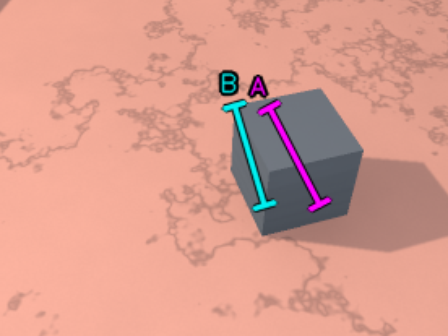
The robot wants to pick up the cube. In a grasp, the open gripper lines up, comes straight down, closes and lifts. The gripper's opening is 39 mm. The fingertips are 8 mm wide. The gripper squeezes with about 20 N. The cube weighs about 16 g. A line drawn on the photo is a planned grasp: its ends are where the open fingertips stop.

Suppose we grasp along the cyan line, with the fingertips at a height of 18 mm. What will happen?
It's held firmly, and lifts cleanly.
